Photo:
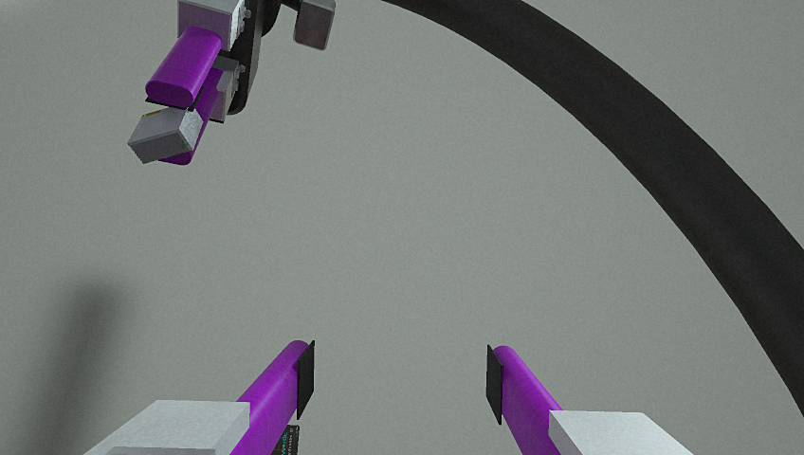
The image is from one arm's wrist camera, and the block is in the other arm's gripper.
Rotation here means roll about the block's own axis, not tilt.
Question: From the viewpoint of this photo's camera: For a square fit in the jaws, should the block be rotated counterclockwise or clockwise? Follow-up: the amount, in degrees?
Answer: 31° clockwise

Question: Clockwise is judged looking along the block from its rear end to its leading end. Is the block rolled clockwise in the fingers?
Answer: yes
